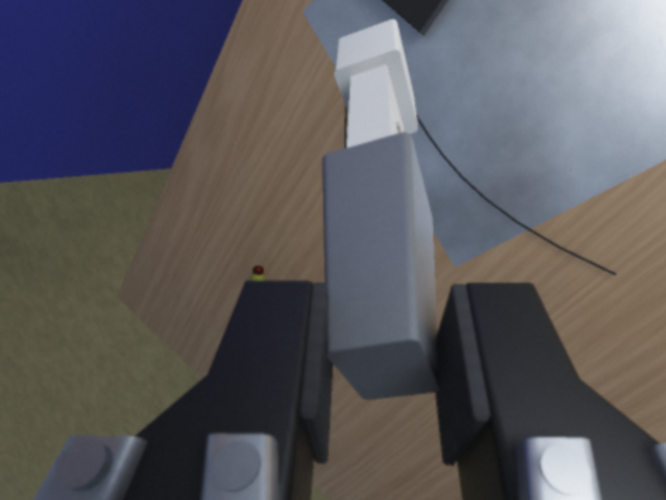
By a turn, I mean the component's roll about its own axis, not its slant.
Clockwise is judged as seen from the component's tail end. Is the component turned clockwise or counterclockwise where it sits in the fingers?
counterclockwise
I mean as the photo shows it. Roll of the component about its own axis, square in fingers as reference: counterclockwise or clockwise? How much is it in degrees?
counterclockwise, 19°
